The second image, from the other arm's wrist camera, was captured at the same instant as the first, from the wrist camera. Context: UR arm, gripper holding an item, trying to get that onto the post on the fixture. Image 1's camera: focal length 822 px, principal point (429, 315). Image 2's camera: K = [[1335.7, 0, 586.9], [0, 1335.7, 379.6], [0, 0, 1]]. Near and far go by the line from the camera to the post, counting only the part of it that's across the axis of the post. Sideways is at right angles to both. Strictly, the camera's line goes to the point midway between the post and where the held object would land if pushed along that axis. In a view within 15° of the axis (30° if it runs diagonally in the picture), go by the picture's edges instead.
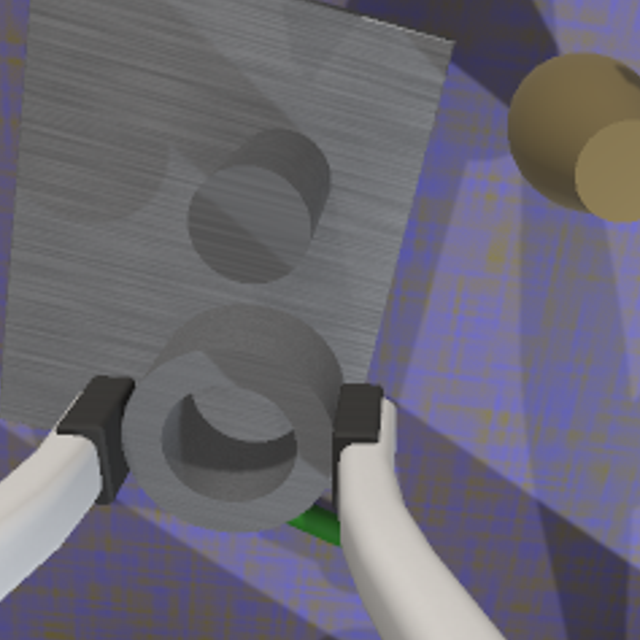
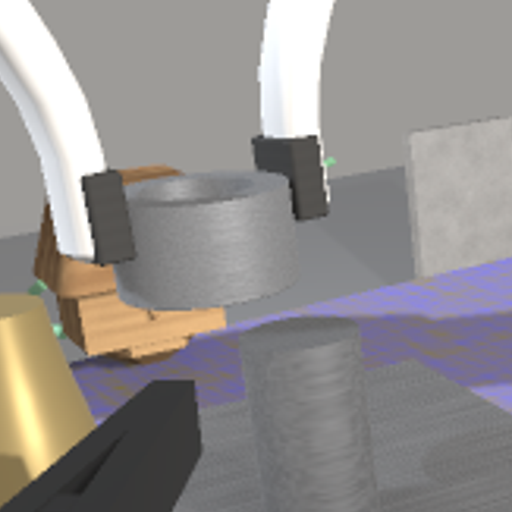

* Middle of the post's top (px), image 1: (249, 226)
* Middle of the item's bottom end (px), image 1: (251, 390)
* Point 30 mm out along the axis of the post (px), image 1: (206, 291)
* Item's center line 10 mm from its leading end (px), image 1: (240, 419)
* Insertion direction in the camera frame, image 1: [-0.01, -0.38, 0.92]
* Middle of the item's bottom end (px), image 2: (210, 285)
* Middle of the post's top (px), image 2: (299, 332)
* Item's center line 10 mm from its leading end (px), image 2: (202, 233)
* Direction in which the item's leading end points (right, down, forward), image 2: [0.05, 0.94, 0.33]
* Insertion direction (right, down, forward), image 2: [0.05, 0.94, 0.33]
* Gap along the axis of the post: 4 mm
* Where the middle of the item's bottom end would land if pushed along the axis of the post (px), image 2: (213, 305)
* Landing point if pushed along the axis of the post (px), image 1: (255, 380)

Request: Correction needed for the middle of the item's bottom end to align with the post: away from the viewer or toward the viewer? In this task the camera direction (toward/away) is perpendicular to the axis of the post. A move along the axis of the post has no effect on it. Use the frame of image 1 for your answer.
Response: Toward

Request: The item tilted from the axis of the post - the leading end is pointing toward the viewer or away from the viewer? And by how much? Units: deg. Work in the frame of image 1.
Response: 0.0 degrees

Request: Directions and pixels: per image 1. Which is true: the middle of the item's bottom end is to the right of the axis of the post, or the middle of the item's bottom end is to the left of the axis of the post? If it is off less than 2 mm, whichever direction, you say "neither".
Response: Right

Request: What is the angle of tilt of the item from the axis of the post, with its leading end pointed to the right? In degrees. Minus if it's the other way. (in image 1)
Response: 0.0
